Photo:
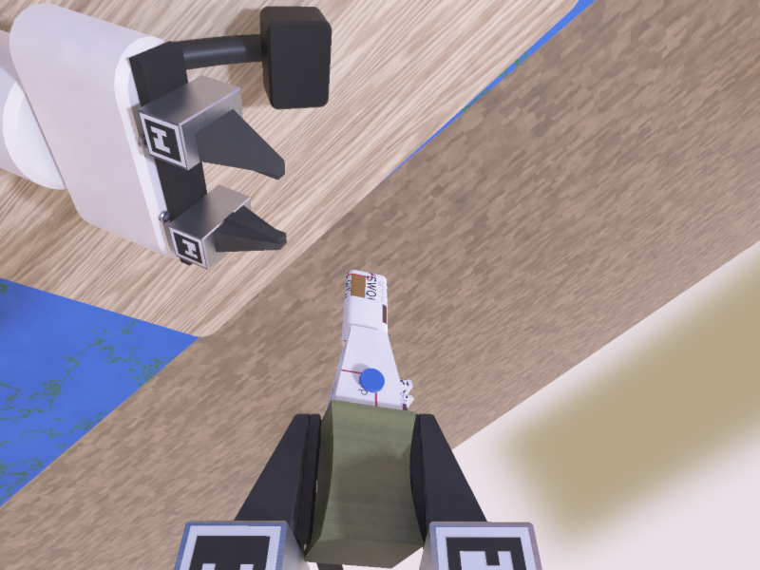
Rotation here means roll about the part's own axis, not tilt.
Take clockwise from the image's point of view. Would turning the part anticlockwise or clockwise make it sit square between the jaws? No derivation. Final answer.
anticlockwise

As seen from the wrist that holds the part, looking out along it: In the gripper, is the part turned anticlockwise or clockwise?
clockwise

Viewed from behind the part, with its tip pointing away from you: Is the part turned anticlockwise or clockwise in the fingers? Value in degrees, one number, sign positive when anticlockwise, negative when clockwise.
-17.3

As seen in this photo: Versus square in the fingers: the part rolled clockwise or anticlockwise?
clockwise
